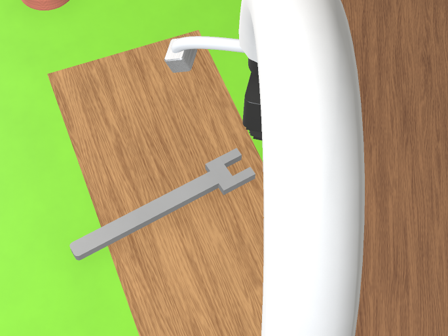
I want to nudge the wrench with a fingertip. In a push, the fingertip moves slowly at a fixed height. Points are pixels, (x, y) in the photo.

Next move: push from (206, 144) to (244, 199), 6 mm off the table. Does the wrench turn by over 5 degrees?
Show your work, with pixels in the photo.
In the photo, it goes mostly down.
The center of mass is at (170, 202).
The push's line passes right of the center of mass.
Pushing down, right of the center of mass, turns it clockwise.
Answer: Yes.
